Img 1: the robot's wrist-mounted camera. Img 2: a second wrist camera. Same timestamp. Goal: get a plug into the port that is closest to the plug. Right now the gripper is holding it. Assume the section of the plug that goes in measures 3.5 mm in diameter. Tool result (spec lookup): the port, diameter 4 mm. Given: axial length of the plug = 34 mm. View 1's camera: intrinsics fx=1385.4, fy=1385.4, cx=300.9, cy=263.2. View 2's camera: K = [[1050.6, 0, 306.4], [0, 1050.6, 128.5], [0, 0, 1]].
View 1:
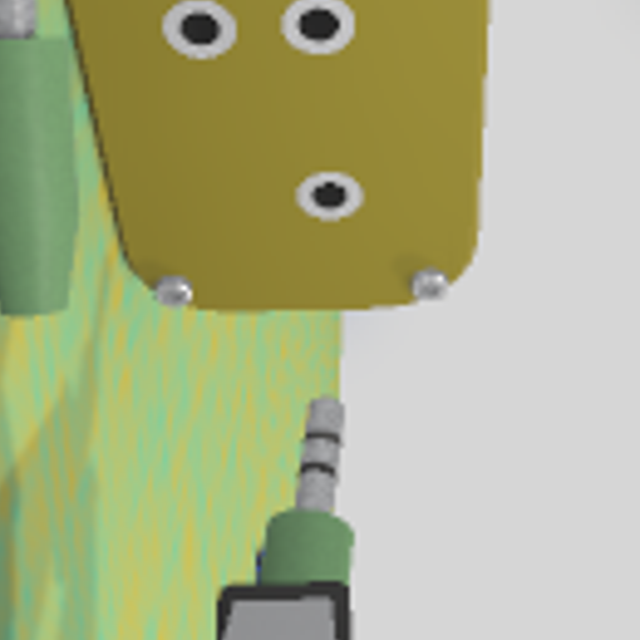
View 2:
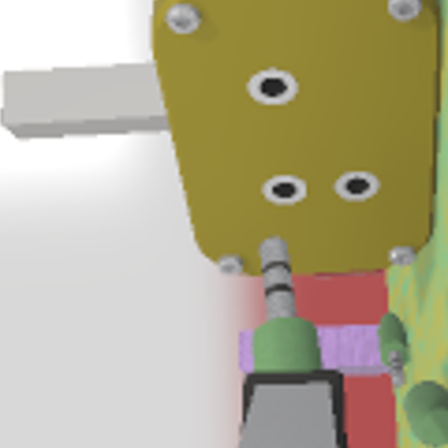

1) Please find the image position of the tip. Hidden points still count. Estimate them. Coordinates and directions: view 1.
(327, 403)
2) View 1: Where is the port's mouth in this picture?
(329, 195)
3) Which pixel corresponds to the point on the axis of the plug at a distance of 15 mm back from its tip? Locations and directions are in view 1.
(309, 542)
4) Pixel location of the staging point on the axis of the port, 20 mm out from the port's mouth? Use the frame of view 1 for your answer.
(328, 337)
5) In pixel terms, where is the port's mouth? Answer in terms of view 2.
(272, 87)
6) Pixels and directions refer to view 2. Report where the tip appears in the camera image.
(272, 243)
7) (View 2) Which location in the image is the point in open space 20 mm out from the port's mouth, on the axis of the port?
(272, 193)
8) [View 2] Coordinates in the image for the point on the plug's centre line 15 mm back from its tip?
(285, 343)
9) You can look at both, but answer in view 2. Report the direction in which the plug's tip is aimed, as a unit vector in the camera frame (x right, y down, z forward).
[-0.12, -0.70, 0.70]
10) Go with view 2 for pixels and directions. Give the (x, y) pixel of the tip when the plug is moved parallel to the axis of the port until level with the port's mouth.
(273, 87)
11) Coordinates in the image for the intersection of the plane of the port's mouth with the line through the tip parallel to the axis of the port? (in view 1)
(329, 195)
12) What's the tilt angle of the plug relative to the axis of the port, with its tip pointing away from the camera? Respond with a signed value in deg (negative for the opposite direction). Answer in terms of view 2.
2
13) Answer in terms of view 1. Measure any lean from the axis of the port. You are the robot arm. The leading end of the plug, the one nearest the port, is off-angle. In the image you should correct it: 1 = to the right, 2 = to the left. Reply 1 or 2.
2
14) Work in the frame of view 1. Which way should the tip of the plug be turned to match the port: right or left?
Left
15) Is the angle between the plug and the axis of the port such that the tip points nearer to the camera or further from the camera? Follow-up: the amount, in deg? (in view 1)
nearer, 1°
